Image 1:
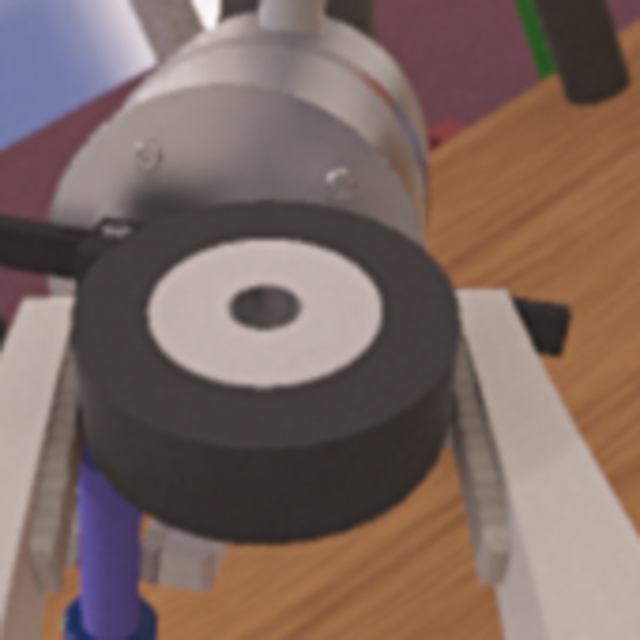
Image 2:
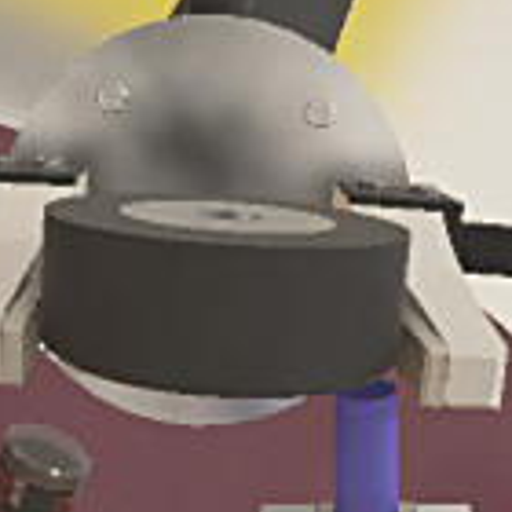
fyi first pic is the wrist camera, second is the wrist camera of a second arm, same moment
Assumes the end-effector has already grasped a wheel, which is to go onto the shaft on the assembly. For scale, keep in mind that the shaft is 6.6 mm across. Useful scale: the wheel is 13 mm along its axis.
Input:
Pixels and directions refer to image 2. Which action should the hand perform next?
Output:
Tilt the wheel's tail end 6° left and 4° closer to the camera, pivoting on its leading end. Shift the wheel 14.8 mm right and 2.8 mm farther from the camera. Then guide it straight on.
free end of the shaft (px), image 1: (111, 453)
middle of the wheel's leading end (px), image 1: (267, 410)
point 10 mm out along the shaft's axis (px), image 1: (113, 376)
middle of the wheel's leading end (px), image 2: (218, 346)
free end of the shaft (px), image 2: (365, 388)
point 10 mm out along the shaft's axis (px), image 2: (365, 295)
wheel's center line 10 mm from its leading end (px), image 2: (225, 246)
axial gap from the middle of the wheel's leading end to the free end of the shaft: 5.9 mm
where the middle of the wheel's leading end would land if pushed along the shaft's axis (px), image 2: (221, 402)
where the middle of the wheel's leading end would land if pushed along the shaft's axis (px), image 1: (261, 455)

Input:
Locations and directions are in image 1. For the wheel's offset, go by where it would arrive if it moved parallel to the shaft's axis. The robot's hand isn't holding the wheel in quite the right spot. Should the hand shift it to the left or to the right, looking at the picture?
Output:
It should shift it to the left.
